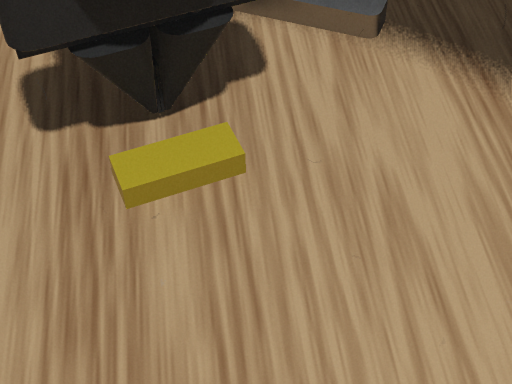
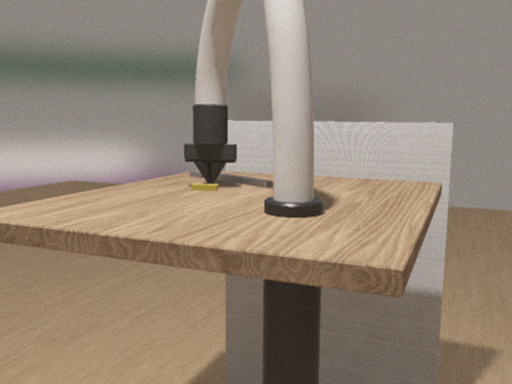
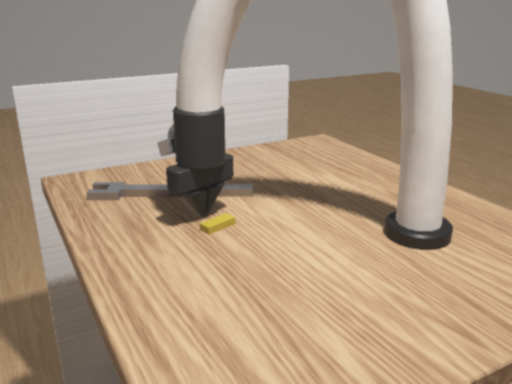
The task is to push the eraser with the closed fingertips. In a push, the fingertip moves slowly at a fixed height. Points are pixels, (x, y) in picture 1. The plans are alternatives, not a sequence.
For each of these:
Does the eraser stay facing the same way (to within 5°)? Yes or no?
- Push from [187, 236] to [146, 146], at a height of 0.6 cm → No
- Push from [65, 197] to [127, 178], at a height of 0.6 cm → Yes
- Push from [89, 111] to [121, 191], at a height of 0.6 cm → No
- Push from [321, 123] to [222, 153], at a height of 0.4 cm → Yes
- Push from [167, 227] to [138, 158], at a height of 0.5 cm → No
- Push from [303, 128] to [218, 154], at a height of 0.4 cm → Yes
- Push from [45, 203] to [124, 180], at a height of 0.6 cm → Yes
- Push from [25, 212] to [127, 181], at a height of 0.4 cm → Yes
